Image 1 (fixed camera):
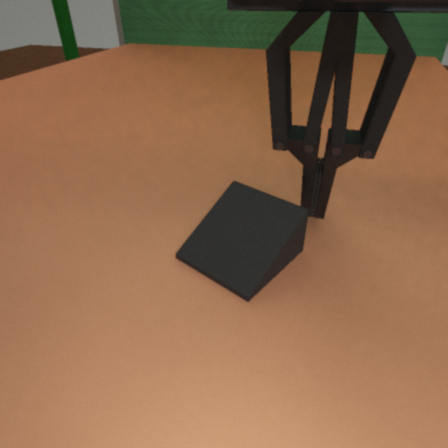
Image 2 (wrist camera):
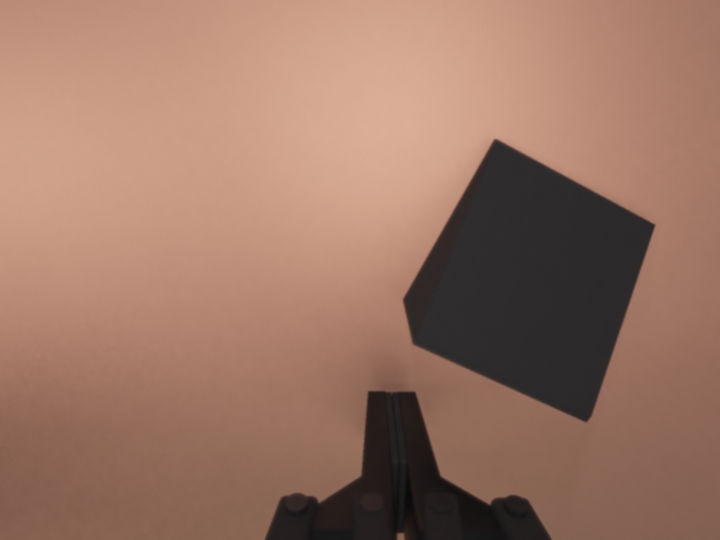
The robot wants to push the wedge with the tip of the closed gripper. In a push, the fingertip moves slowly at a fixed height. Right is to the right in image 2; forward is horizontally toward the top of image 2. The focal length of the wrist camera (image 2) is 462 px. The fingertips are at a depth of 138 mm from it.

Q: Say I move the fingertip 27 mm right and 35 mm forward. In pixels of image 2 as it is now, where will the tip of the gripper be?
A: [491, 315]

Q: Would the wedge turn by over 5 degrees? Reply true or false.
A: false

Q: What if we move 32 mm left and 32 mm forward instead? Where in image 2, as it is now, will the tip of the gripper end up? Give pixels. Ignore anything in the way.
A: [277, 326]

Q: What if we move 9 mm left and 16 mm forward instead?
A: [359, 375]
